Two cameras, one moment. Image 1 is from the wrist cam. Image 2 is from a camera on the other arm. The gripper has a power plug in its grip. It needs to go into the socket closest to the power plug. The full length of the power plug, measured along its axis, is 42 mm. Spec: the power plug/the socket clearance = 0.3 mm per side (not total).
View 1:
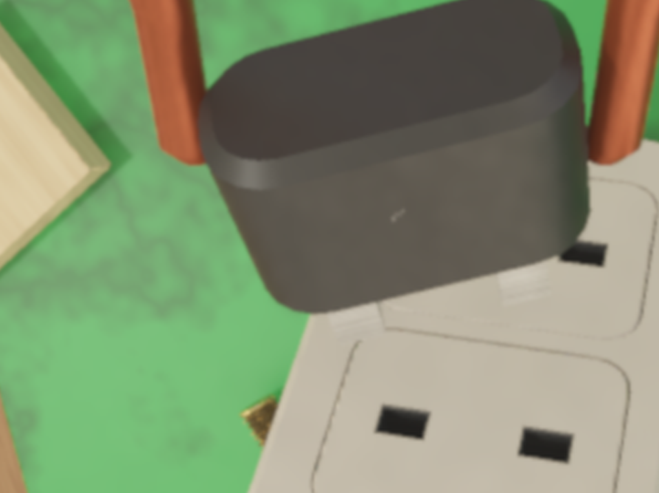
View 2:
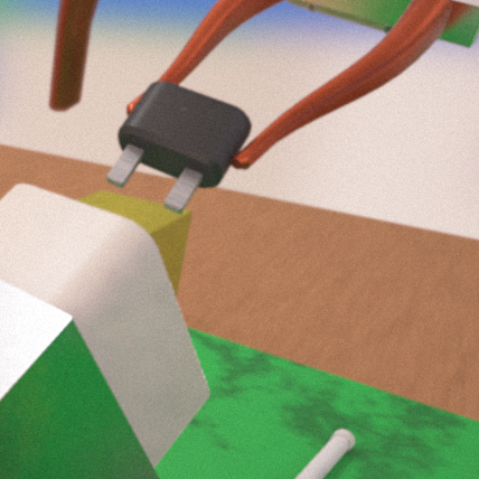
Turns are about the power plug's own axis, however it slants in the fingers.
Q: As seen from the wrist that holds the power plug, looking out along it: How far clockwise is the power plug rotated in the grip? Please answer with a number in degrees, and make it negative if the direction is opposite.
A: -9.2

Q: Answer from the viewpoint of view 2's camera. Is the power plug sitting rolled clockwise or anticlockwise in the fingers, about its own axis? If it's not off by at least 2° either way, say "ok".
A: clockwise

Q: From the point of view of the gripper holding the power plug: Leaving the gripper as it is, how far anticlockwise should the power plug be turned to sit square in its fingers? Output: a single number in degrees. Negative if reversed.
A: -9.2

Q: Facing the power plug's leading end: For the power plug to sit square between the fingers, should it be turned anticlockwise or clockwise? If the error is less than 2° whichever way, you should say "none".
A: anticlockwise
